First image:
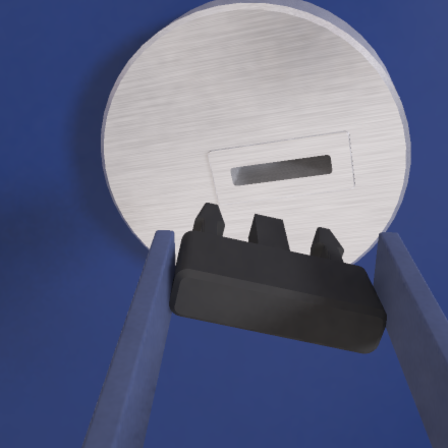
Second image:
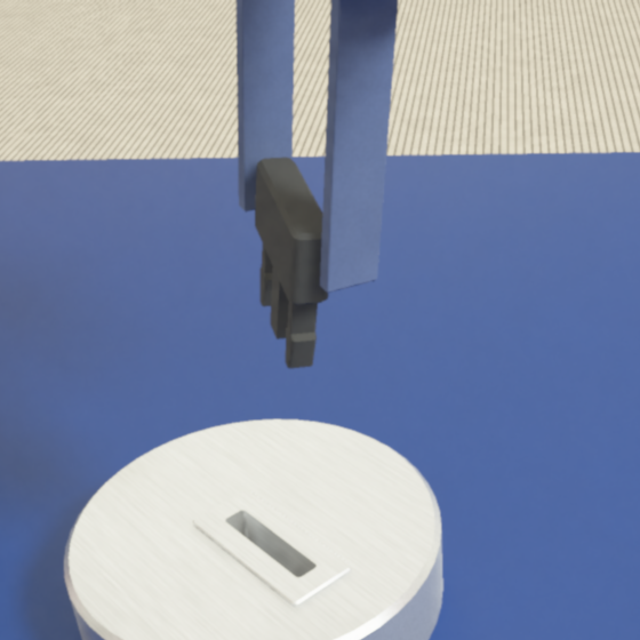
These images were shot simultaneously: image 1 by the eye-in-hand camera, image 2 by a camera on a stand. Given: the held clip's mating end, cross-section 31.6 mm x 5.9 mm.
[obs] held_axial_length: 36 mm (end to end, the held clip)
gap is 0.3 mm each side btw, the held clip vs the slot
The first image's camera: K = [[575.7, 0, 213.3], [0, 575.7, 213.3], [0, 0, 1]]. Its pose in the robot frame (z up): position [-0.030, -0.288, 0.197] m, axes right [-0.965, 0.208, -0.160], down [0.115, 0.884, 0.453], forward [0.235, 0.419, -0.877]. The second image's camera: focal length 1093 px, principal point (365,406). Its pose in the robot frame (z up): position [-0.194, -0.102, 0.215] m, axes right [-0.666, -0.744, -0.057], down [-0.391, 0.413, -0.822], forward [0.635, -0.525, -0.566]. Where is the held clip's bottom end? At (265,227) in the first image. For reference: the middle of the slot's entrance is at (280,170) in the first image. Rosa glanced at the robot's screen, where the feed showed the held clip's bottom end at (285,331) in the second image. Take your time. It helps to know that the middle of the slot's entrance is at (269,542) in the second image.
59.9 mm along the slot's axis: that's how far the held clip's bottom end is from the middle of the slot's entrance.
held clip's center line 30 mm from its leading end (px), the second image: (292,219)
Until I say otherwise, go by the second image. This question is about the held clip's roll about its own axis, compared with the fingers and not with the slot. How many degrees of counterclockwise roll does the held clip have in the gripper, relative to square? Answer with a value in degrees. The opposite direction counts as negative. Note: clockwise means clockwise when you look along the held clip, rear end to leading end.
-13
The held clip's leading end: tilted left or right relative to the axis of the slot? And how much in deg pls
left, 8°
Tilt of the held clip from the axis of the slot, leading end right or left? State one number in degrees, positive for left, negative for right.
8
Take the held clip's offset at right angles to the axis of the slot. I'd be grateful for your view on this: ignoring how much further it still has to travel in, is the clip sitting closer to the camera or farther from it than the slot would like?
farther
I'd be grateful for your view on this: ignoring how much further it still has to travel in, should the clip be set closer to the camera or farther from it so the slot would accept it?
closer
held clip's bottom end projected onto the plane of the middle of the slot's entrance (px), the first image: (280,136)
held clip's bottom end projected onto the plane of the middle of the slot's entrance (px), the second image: (307,525)
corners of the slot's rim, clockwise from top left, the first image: (229,168), (330,154), (332,173), (233,186)
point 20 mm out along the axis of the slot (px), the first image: (276,197)
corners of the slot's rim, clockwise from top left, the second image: (223,520), (243,508), (318,566), (298,578)
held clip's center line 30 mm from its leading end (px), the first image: (276,296)
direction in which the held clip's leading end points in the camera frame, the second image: [-0.10, 0.78, 0.62]
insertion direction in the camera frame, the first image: [0.16, -0.45, 0.88]
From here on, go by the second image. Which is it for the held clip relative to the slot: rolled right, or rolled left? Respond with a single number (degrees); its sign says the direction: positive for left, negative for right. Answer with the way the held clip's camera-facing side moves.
24
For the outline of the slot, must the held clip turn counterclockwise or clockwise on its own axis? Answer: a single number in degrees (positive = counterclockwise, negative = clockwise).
24
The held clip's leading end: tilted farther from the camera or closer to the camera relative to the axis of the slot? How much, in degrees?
farther, 5°
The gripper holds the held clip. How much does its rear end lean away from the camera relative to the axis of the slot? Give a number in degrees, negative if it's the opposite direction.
-5
